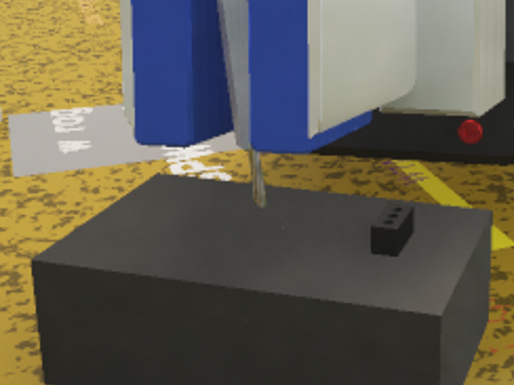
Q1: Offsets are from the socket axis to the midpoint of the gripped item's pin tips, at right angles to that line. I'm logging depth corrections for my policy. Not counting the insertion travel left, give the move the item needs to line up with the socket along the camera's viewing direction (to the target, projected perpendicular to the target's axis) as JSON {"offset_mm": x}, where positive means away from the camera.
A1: {"offset_mm": 15.6}

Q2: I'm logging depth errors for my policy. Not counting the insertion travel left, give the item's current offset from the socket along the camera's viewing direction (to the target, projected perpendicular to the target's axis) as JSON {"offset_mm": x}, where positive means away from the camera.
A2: {"offset_mm": -15.6}

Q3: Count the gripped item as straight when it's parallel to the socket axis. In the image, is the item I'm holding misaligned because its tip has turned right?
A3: Yes

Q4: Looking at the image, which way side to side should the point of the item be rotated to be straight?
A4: Left

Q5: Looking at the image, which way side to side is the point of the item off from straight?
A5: Right

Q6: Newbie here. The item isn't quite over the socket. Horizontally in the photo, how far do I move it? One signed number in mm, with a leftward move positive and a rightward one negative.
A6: -18.9 mm

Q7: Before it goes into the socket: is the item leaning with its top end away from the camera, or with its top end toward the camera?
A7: away
